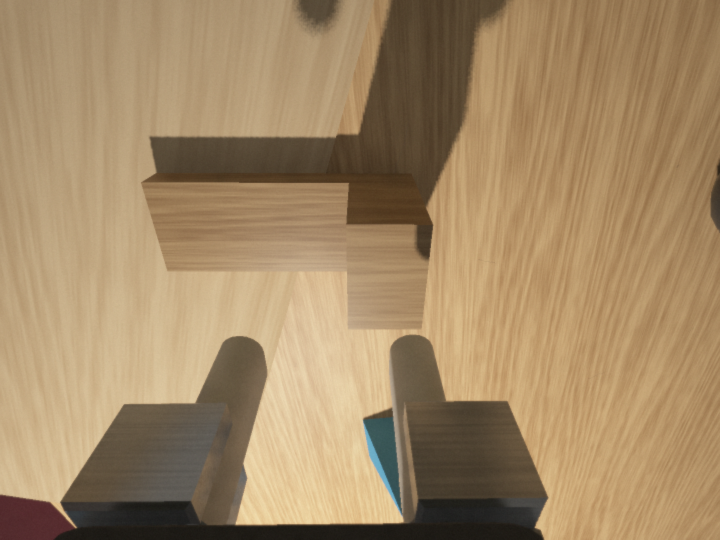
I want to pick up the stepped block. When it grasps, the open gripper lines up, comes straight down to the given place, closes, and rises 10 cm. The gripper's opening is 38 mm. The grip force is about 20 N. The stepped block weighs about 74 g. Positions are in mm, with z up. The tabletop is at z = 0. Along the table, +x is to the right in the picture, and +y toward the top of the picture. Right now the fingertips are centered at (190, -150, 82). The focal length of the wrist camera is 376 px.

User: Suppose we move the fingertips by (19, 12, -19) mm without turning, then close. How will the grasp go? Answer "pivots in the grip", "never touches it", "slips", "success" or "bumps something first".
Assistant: never touches it

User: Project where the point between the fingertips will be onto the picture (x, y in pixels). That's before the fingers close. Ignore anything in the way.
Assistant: (385, 290)

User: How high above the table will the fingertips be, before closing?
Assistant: 63 mm

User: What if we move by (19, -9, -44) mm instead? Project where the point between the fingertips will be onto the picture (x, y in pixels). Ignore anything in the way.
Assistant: (381, 300)

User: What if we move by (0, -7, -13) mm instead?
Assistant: (331, 346)
